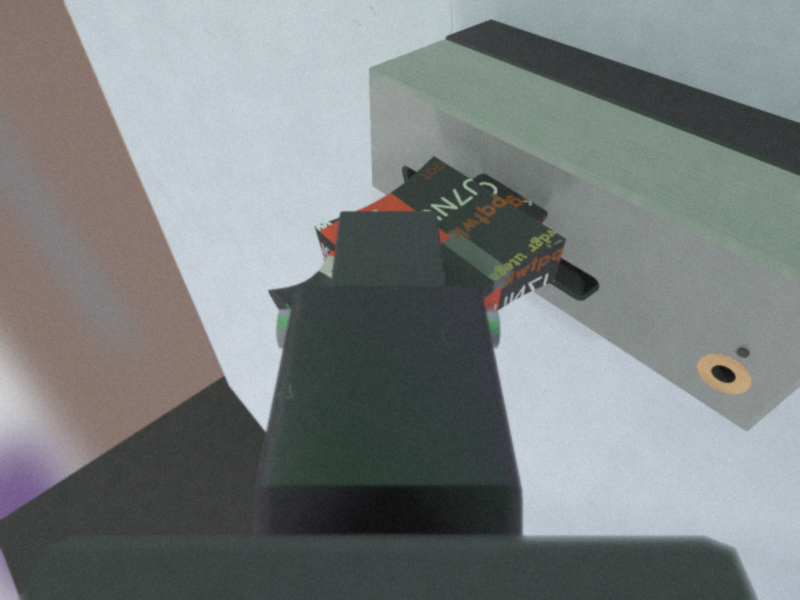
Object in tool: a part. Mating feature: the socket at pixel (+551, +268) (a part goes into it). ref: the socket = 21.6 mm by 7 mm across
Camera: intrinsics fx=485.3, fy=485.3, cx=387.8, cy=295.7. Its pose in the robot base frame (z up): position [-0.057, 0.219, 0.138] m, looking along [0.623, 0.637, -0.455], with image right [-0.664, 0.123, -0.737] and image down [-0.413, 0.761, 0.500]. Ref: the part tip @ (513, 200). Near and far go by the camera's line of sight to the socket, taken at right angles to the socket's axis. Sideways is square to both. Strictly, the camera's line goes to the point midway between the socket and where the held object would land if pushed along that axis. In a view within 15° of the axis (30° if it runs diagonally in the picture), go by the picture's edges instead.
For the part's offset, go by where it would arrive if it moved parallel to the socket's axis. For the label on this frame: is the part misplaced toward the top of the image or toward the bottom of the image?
Top
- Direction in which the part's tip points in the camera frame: [0.77, -0.54, 0.34]

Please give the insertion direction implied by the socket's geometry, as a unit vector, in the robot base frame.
[0.00, 0.00, -1.00]

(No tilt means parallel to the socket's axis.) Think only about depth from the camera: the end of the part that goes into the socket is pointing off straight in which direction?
Toward the camera
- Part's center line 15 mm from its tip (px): (466, 232)

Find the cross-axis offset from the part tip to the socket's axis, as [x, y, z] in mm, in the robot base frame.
[-11.2, 15.0, 0.0]

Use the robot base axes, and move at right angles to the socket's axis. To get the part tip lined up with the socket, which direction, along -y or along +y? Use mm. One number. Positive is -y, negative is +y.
-15
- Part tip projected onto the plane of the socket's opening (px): (515, 199)

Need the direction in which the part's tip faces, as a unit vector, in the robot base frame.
[-0.08, -0.09, -0.99]
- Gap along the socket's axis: 1 mm
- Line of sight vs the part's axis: 52 degrees

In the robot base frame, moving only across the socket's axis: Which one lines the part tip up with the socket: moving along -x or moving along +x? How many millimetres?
11 mm -x
